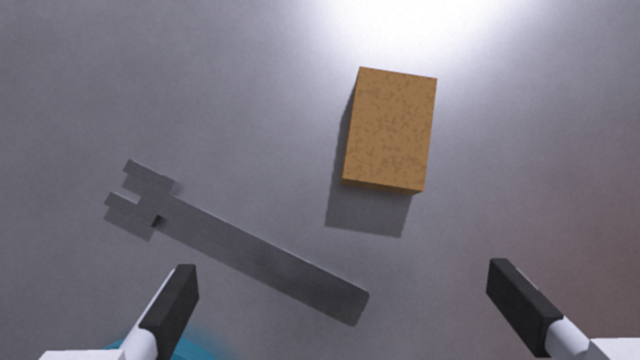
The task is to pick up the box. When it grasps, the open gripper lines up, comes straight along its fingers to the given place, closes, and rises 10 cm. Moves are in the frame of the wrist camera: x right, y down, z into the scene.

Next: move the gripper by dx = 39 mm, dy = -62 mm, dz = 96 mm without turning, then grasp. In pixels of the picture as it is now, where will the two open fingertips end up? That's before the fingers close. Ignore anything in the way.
(314, 135) and (481, 133)

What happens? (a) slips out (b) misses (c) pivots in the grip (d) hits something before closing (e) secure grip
e

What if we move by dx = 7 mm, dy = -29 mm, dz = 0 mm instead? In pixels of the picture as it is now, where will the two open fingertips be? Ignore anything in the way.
(218, 199) and (507, 194)

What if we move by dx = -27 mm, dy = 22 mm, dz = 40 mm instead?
(166, 307) and (390, 302)

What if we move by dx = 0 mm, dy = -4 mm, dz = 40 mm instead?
(226, 248) and (448, 244)

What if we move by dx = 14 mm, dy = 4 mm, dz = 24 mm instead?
(250, 275) and (494, 270)
